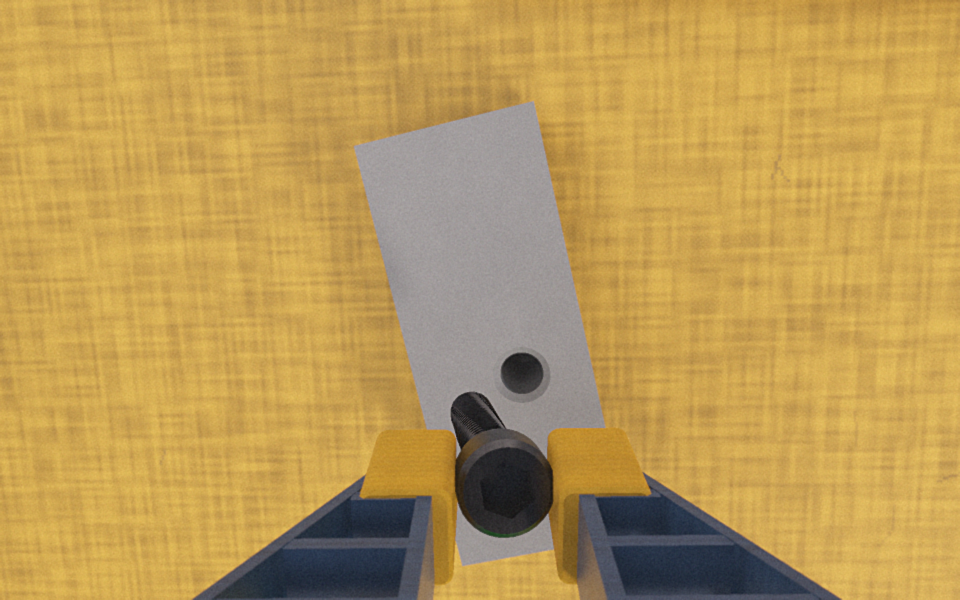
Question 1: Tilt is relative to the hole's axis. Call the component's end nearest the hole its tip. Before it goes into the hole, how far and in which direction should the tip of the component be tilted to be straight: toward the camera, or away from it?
8.5° toward the camera

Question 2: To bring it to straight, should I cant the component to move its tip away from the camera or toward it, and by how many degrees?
Tip toward the camera, 8.5°

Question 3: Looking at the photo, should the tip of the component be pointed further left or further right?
It should be pointed further right.

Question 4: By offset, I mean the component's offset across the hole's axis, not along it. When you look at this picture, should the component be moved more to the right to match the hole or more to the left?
right

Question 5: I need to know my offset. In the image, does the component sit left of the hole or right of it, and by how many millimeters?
Left of it, 9 mm

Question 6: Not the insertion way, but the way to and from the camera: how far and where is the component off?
2 mm too far from the camera

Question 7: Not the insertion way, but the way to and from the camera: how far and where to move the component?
2 mm closer to the camera

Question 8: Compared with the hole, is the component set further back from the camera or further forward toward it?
Further back
